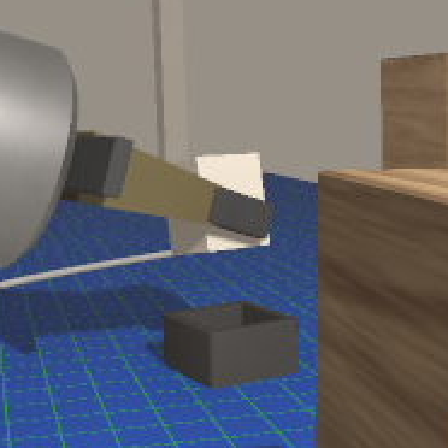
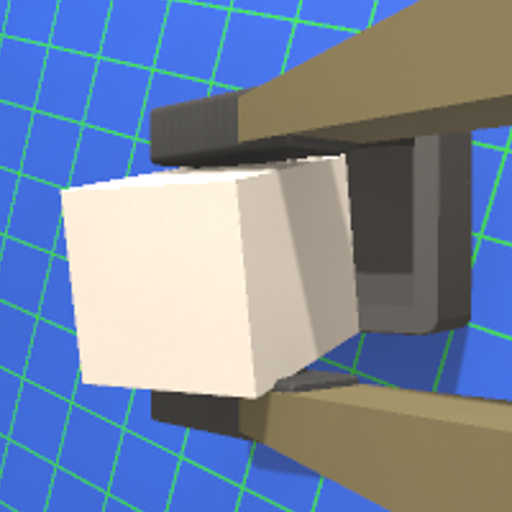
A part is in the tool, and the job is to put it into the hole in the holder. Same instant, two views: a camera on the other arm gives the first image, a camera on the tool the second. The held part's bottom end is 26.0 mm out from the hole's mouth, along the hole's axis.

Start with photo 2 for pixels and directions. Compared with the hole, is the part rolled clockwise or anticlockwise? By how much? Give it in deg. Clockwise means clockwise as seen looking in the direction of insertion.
anticlockwise, 1°

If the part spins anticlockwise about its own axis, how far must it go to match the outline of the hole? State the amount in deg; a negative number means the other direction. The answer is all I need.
-1

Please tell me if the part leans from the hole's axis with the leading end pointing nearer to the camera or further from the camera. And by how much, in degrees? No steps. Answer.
further, 1°

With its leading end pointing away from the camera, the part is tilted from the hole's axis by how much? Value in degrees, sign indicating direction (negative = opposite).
1

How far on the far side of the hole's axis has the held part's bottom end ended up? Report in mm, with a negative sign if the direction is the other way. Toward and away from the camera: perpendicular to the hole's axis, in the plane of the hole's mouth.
-1

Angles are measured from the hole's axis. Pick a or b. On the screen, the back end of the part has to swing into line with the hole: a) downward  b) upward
b
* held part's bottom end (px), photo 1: x=220, y=250
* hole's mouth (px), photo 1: x=229, y=315
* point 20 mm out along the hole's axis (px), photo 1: x=228, y=266
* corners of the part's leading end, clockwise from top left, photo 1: x=171, y=255, x=231, y=248, x=269, y=244, x=208, y=252
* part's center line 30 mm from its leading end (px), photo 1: x=211, y=175
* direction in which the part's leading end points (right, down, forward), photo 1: [0.12, 0.98, 0.14]
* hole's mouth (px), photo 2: x=330, y=222
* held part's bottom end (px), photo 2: x=272, y=245
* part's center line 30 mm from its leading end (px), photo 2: x=177, y=280
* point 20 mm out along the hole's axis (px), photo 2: x=283, y=218
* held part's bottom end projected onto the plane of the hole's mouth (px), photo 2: x=334, y=247
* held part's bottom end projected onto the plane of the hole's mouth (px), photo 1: x=221, y=313

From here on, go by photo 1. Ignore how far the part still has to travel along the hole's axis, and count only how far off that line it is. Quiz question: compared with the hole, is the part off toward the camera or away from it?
Away from it

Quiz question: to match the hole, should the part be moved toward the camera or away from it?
Toward it
